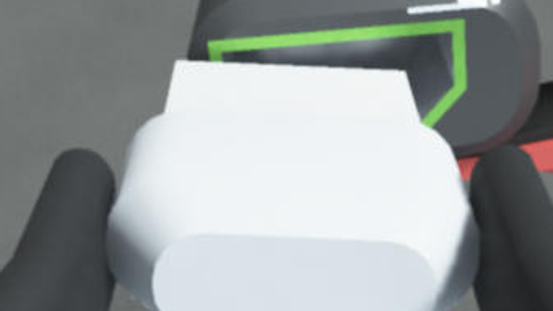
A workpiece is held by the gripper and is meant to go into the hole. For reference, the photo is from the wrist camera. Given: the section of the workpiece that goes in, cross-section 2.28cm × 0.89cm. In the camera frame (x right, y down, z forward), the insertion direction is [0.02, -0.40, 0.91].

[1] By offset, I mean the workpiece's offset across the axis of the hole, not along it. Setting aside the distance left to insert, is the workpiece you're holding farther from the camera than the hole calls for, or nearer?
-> Farther

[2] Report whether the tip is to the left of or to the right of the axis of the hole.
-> left

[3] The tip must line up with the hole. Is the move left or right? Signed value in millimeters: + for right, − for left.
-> 5

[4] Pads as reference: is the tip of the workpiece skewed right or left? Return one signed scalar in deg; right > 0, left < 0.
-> -1

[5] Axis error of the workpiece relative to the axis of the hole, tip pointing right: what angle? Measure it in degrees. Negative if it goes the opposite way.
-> -1

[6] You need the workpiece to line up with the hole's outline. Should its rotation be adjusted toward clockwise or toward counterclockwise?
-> It should be adjusted toward counterclockwise.

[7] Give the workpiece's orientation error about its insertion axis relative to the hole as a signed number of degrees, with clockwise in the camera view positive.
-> 8°

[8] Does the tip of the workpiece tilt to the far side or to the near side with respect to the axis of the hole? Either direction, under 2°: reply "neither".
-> neither

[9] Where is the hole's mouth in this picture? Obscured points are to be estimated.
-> (339, 85)

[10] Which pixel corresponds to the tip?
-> (288, 106)

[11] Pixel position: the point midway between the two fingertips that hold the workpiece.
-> (292, 211)

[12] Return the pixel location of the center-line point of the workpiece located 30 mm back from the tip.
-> (293, 248)

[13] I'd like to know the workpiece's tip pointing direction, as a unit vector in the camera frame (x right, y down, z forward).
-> [0.00, -0.40, 0.92]

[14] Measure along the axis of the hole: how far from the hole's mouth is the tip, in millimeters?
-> 2 mm

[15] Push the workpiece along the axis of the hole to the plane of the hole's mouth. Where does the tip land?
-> (288, 98)

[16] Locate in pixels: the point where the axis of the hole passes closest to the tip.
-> (340, 93)
